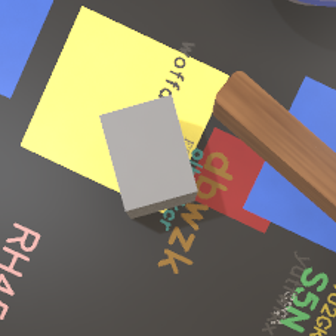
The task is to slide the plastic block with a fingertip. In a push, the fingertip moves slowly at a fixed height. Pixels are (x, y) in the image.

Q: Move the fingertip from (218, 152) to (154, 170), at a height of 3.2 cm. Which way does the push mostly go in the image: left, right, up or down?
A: left

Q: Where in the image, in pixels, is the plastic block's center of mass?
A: (149, 161)

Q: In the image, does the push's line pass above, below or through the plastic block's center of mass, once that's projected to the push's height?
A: Below it

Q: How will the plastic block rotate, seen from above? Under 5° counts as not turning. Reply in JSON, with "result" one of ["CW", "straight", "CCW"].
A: {"result": "CW"}
